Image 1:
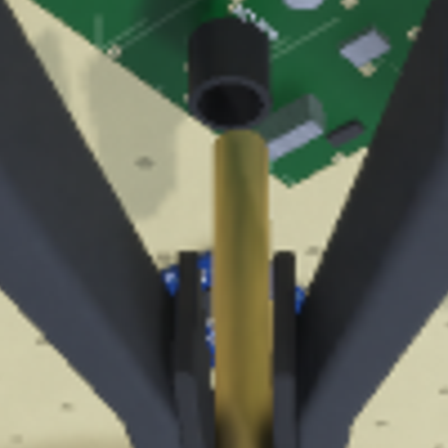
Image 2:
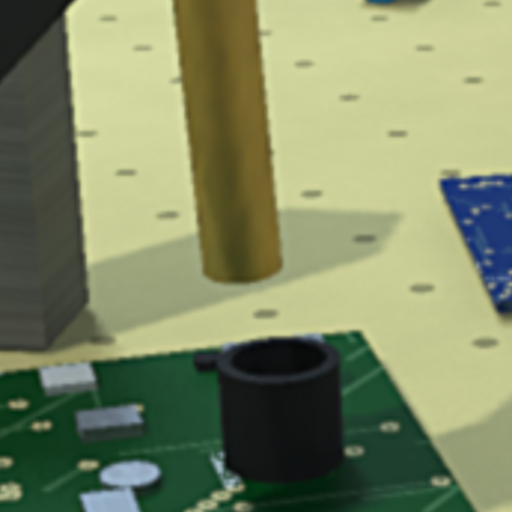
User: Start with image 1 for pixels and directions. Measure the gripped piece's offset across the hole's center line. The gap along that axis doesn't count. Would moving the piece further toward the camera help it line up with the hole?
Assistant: No

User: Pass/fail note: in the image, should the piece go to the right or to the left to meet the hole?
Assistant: To the left

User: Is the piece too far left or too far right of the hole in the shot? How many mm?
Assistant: Right, 1.3 mm

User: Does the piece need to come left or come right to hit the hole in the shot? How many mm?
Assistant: Left, 1.3 mm

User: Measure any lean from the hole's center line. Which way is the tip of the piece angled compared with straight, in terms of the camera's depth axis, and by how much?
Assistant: Away from the camera, 5.0°

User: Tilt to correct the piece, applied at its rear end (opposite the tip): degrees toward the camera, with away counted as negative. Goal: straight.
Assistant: -5.0°
